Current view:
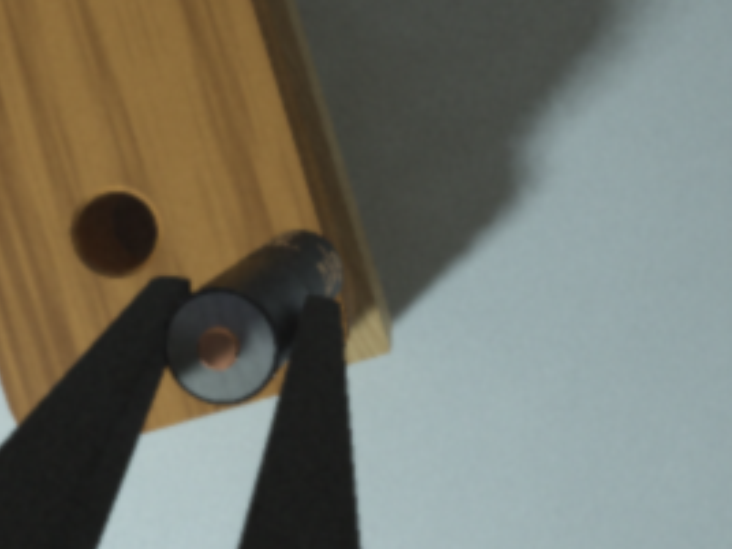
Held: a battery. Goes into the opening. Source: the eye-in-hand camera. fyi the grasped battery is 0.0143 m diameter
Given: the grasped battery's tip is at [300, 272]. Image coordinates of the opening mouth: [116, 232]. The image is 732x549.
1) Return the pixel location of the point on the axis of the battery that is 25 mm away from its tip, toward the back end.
[266, 303]
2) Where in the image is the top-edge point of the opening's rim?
[115, 190]
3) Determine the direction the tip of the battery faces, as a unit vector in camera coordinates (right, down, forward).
[0.13, -0.11, 0.99]
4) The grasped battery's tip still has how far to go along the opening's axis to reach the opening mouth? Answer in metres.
0.0234 m
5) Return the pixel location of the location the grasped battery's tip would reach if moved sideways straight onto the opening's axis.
[77, 244]
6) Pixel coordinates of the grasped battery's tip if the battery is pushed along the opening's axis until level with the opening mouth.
[312, 256]
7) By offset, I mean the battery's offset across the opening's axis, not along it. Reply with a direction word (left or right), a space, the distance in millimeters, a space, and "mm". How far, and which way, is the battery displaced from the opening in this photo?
right 36.6 mm
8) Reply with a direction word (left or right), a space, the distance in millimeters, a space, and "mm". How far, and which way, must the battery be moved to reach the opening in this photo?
left 36.6 mm
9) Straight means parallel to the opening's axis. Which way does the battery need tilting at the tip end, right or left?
Left
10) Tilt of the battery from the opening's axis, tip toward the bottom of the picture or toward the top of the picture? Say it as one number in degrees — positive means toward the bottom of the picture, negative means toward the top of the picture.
-3.2
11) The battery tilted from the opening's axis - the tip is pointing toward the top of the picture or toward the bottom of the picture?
Up
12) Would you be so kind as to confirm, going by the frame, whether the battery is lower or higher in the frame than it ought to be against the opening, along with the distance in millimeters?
Lower, 4.5 mm
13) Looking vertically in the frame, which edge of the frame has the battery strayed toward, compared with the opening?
The bottom edge
